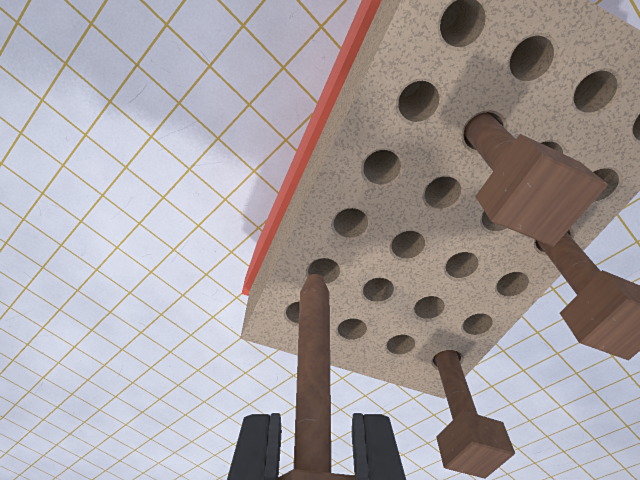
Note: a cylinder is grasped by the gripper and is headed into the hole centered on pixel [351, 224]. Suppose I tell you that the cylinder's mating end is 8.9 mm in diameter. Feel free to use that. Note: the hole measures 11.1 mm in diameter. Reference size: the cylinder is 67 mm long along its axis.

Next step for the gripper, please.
Tilt the cylinder's rear end 18° towards the camera, pivoting on its tip. Shift the cylinder 12.2 mm right and 10.0 mm towards the camera. Then push it straight in.
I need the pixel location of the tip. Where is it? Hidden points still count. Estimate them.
(315, 278)
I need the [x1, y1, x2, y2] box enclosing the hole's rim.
[333, 209, 368, 239]
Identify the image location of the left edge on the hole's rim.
(333, 225)
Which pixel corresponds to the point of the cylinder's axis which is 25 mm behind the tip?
(314, 355)
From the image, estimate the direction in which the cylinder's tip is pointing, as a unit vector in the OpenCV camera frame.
[0.01, -0.78, 0.62]
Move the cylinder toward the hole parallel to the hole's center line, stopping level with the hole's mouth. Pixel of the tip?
(315, 252)
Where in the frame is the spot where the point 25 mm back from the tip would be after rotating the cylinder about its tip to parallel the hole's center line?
(314, 338)
